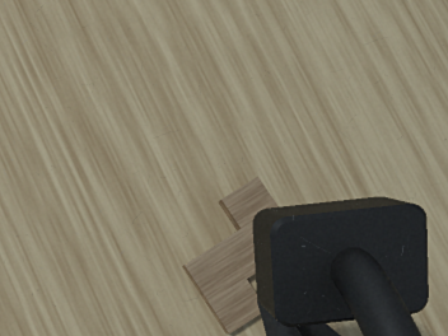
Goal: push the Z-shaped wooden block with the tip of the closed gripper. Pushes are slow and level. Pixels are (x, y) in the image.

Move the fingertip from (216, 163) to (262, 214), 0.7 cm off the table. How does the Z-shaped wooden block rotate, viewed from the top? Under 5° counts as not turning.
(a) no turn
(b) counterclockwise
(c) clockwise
c
